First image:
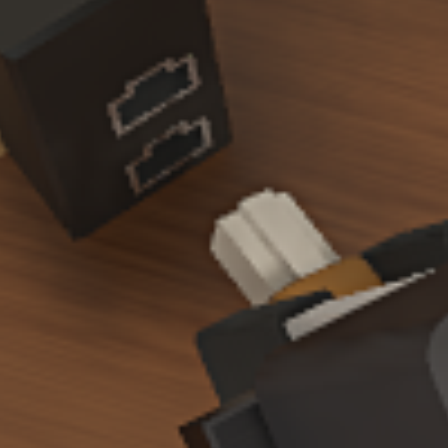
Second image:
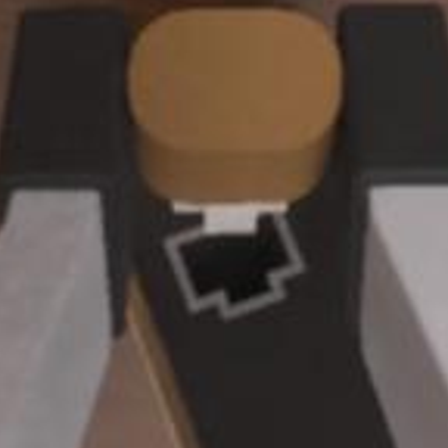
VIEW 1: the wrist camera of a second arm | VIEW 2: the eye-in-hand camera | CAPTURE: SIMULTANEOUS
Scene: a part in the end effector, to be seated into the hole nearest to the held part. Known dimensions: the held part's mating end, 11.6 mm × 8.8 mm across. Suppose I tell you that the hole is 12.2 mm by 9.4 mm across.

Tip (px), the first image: (246, 219)
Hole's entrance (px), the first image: (154, 95)
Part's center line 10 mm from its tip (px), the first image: (287, 270)
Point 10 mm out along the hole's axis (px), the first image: (193, 144)
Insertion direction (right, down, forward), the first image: [-0.60, -0.72, 0.34]
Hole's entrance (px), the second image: (234, 255)
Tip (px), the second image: (229, 181)
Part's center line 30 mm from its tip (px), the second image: (234, 90)
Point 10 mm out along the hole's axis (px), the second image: (233, 232)
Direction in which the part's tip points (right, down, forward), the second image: [-0.01, 0.30, 0.95]
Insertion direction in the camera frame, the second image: [0.01, 0.33, 0.94]
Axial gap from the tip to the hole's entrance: 23.5 mm
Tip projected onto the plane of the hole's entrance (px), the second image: (230, 241)
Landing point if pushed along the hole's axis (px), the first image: (154, 101)

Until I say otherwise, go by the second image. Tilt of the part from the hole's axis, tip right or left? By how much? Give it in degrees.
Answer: Left, 1 degree

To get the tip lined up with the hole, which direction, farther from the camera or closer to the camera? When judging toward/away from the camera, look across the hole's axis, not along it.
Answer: Closer

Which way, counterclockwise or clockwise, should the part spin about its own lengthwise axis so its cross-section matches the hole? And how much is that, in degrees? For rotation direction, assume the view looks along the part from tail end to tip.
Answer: Counterclockwise, 20 degrees

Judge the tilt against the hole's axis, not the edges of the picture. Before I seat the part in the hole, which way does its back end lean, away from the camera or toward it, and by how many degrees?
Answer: Toward the camera, by 2 degrees.

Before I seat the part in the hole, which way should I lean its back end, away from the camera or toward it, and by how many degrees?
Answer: Away from the camera, by 2 degrees.

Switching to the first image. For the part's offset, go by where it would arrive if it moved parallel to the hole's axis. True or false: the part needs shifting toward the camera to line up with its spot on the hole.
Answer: True

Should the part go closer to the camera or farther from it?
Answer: Closer
